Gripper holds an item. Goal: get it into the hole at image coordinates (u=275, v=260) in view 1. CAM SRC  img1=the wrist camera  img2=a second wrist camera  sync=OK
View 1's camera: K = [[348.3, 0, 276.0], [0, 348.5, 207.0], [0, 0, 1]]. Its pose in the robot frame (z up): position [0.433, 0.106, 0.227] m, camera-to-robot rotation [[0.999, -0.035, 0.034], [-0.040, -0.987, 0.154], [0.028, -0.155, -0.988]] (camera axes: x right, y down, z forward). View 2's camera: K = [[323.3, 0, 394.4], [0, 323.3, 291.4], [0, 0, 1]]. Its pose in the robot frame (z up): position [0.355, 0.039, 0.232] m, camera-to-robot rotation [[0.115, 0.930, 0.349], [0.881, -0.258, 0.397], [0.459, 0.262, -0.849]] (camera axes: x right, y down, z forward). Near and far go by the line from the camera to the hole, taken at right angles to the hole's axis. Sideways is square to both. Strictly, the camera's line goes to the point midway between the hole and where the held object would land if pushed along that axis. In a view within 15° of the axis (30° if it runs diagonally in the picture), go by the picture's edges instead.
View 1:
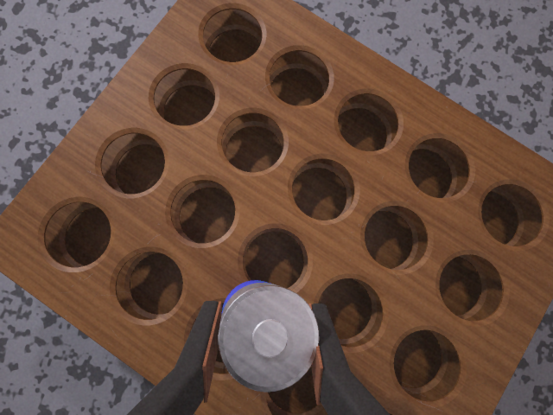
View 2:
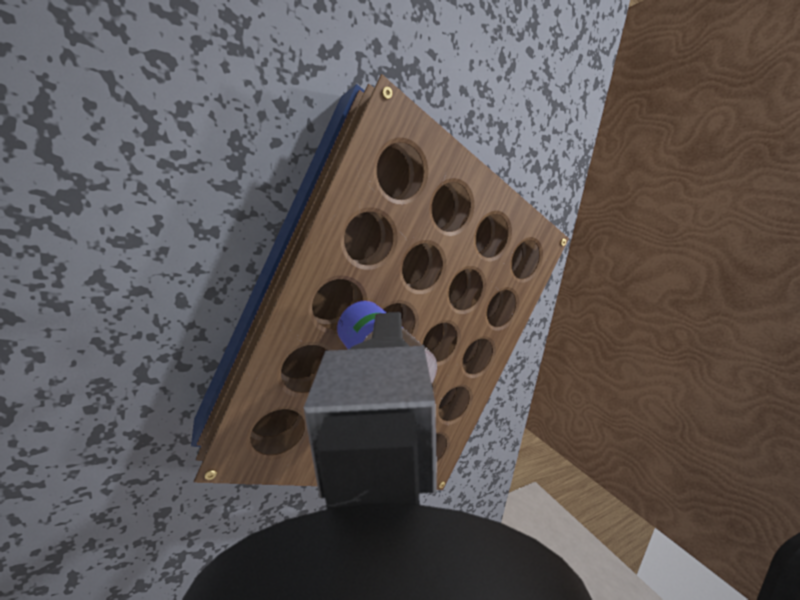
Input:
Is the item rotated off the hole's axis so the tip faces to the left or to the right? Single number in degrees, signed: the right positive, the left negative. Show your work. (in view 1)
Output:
Tip at [255, 313]
50 mm back along its center line: [269, 337]
If it were straight, that would be at [248, 342]
The difference has a component of 21.1 px to the right
At about 3.95 px/mm, that's 21.1 / 3.95 = 5.3 mm
Its tail end leans asin(5.3 / 50) = 6° that way, so its tip points to the left
Final answer: -6
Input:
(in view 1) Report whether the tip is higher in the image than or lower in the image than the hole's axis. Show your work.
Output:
Tip at [255, 313], hole at [275, 260]
Gap along the axis ≈ 1.4 mm
Pushed straight in, it lands at [255, 313]
Its miss has a component of 52.4 px toward the bottom of the picture
Scale that way ≈ 2.54 px/mm
Offset = 52.4 / 2.54 = 20.6 mm
Final answer: lower
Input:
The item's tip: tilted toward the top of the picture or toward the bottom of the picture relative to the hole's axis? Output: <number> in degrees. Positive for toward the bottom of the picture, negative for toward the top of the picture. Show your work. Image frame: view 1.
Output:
Tip at [255, 313]
50 mm back along its center line: [269, 337]
If it were straight, that would be at [248, 342]
The difference has a component of 4.9 px toward the top of the picture
At about 4.13 px/mm, that's 4.9 / 4.13 = 1.2 mm
Its tail end leans asin(1.2 / 50) = 1° that way, so its tip points toward the bottom of the picture
Final answer: 1
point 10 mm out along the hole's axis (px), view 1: [276, 260]
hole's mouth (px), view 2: [395, 326]
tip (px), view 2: [360, 323]
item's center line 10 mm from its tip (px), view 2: [368, 332]
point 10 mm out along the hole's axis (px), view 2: [404, 332]
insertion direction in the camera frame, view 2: [-0.46, -0.26, 0.85]
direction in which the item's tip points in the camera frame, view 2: [-0.49, -0.36, 0.80]
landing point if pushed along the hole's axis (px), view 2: [359, 322]
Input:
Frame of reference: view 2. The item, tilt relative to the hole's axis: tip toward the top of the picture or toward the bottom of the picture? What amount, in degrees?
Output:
up, 3°
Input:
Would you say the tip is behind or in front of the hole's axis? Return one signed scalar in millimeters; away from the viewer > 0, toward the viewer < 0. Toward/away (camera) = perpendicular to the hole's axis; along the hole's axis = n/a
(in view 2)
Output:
-19.2
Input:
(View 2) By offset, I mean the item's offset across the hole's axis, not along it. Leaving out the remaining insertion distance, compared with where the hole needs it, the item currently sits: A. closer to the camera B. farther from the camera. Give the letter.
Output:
A
